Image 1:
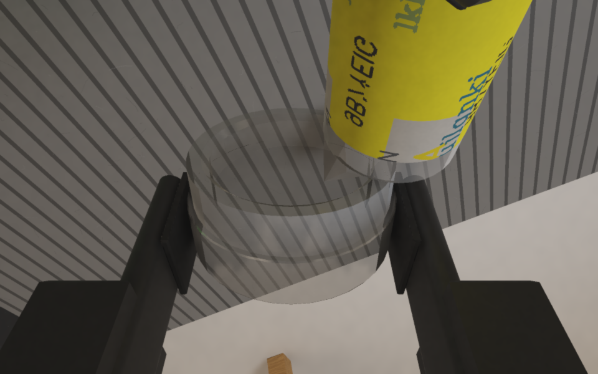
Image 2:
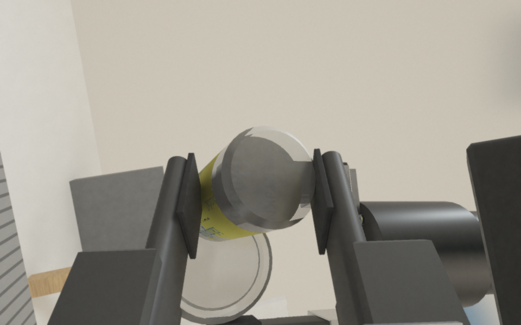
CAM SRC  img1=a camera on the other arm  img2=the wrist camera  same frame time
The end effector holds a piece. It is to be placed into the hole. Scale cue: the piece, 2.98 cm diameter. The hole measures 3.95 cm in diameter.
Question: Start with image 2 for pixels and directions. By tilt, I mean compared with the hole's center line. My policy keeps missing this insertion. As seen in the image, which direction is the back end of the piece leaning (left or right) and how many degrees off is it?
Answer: Right, 19 degrees
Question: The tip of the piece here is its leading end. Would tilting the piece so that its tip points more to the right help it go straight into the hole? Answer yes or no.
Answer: yes
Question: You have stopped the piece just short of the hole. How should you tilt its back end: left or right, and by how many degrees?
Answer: Left, 19°
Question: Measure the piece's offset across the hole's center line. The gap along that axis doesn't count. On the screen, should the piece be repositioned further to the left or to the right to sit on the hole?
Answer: It should be repositioned further to the left.
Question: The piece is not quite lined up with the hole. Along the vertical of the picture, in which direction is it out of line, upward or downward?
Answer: Upward
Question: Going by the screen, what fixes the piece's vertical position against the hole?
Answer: Bring it lower
